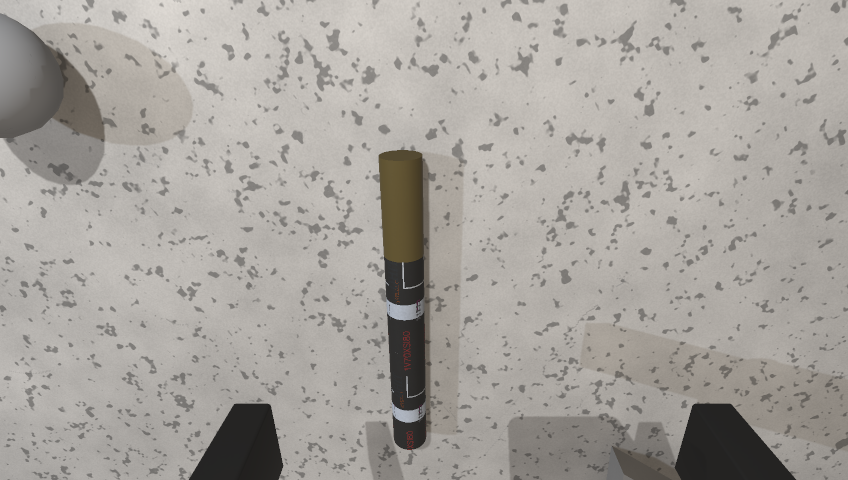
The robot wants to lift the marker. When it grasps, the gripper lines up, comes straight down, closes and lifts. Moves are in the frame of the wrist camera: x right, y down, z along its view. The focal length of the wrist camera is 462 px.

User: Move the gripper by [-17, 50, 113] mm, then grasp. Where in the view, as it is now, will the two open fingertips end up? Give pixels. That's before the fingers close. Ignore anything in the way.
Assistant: [314, 439] and [521, 440]

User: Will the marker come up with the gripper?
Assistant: Yes

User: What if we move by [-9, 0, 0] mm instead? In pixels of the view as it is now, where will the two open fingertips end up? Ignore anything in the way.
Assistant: [242, 436] and [647, 437]
